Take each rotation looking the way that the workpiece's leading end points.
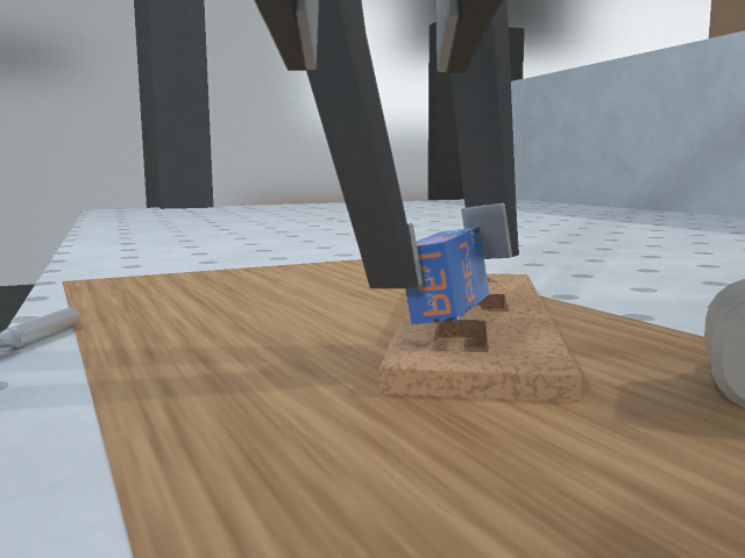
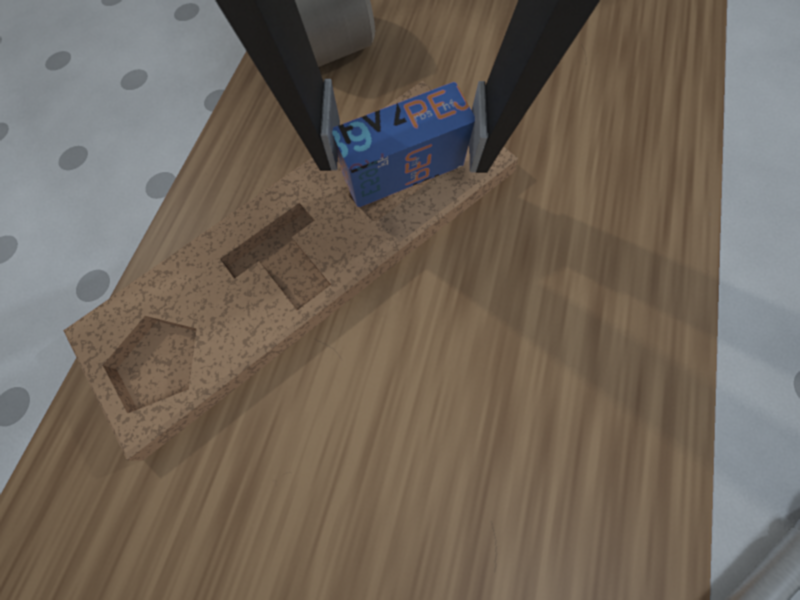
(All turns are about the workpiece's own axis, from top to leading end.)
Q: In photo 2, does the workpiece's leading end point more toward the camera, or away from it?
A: away

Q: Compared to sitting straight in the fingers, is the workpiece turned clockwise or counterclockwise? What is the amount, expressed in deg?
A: counterclockwise, 25 deg

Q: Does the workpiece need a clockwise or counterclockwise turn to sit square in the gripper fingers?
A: clockwise
